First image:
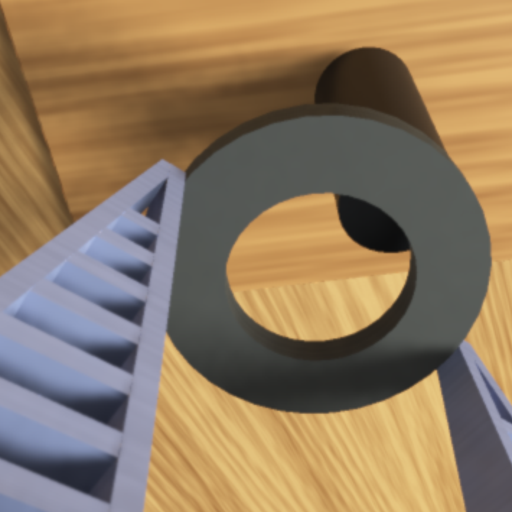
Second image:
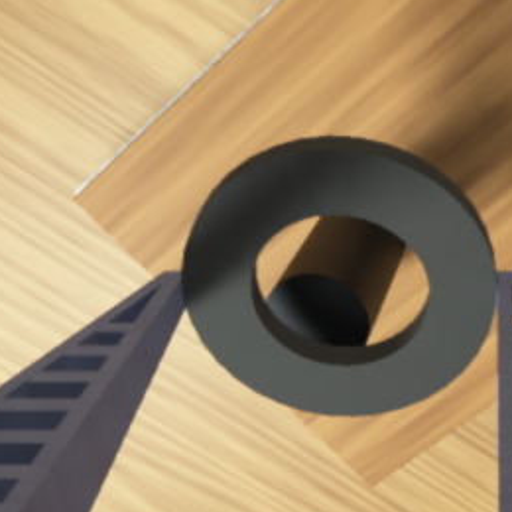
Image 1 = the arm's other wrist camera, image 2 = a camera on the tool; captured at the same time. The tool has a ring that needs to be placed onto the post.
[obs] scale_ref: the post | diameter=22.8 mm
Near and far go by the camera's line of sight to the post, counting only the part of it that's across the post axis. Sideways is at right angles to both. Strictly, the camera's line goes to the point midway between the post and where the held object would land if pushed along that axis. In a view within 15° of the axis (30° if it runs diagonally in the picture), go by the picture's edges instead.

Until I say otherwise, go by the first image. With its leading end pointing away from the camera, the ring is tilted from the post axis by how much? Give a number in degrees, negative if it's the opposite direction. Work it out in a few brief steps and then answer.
Leading end at (318,264)
10 mm back along its center line: (322,292)
If it were straight, that would be at (323,300)
The difference has a component of 7.0 px toward the camera
At about 4.45 px/mm, that's 7.0 / 4.45 = 1.6 mm
Its tail end leans asin(1.6 / 10) = 9° that way, so its leading end points away from the camera
So: 9

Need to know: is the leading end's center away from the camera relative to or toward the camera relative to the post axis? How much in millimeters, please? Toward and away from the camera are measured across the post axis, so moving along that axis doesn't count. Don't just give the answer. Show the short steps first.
The first image: leading end at (318,264), post at (399,203)
The second image: leading end at (343,275), post at (315,323)
Let g be the gap along the axis, d the offset away from the first image's camera, and s the offset to the right in the first image
s ≈ -17.0 mm
In the first image it looks 5.6 mm out along the axis: 0.58 g + 0.81 d + 0.09 s = 5.6
In the second image it looks 0.5 mm across the axis (right is positive): -0.98 d - 0.2 s = 0.5
Solving: g = 8.2 mm, d = 3.0 mm
So: away, 3.0 mm
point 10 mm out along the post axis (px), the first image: (409,234)
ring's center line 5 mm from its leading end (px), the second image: (341,289)
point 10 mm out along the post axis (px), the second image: (303,346)
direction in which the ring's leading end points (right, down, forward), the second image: [-0.03, -0.51, 0.86]
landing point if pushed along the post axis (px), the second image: (352,259)
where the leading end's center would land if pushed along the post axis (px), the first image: (313,238)

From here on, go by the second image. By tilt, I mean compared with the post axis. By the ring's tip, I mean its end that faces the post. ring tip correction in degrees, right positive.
9

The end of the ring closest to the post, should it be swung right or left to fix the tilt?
It should be swung right.
